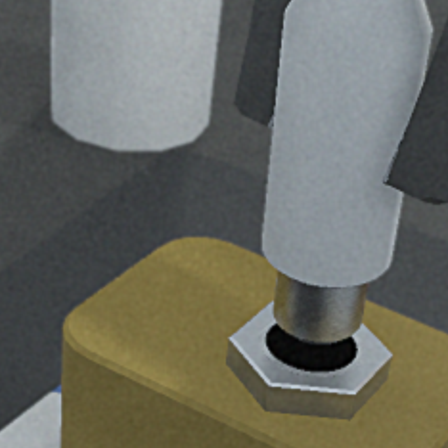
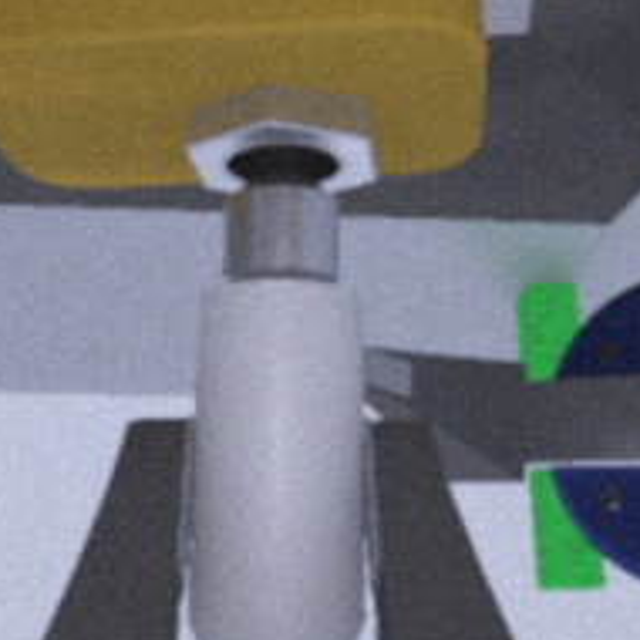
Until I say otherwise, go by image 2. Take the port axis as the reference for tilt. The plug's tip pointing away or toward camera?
toward

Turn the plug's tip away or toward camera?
away

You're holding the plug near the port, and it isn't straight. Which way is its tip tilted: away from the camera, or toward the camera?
toward

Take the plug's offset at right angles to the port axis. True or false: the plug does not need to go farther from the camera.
False
